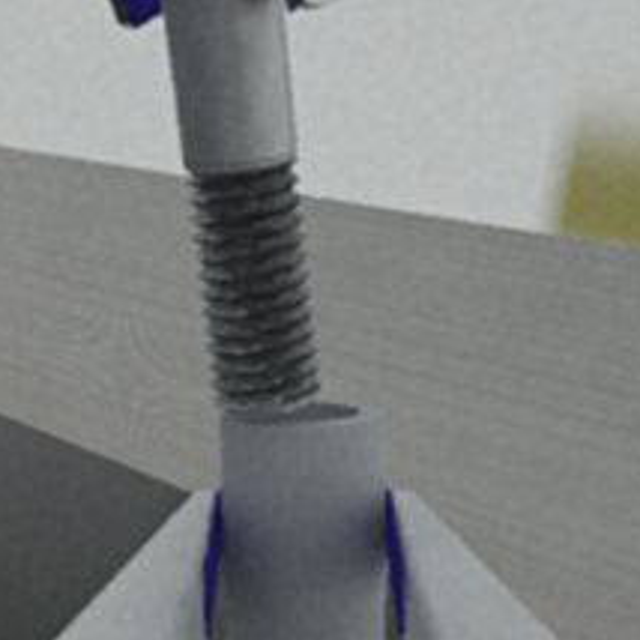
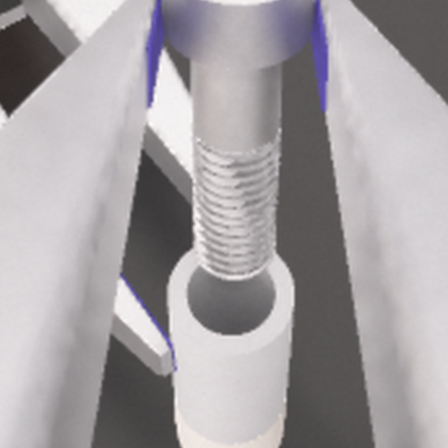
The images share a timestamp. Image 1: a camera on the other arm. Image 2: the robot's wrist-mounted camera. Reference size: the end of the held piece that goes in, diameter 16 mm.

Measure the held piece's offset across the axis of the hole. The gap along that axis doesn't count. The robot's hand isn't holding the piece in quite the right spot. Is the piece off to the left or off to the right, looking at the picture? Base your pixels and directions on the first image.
It's off to the left.

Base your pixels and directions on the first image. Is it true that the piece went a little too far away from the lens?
No

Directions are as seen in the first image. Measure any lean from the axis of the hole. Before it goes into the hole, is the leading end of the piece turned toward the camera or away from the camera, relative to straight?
away

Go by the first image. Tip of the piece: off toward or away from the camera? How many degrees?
Away, 8°

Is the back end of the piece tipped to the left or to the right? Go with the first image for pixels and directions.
left

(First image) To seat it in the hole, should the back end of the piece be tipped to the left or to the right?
right

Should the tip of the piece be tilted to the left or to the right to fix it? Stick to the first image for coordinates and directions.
The tip should be tilted to the left.
